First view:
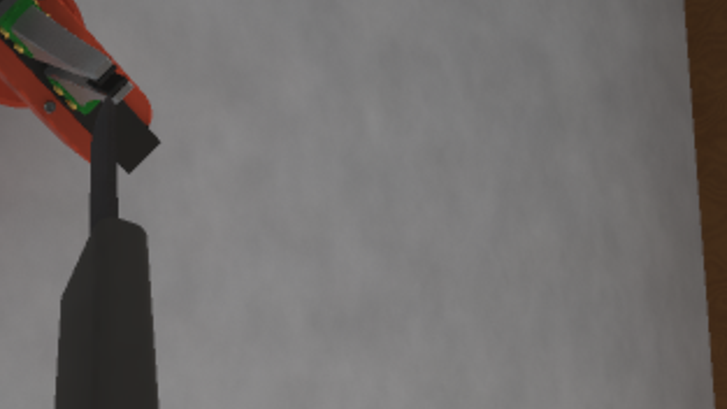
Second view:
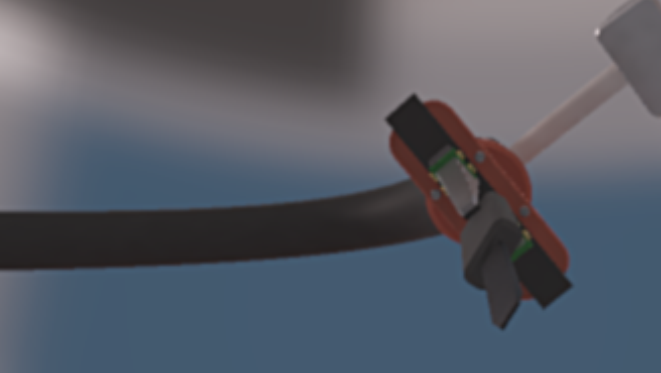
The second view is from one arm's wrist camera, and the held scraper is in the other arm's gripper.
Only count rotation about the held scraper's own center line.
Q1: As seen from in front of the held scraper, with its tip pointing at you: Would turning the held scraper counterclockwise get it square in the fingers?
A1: No
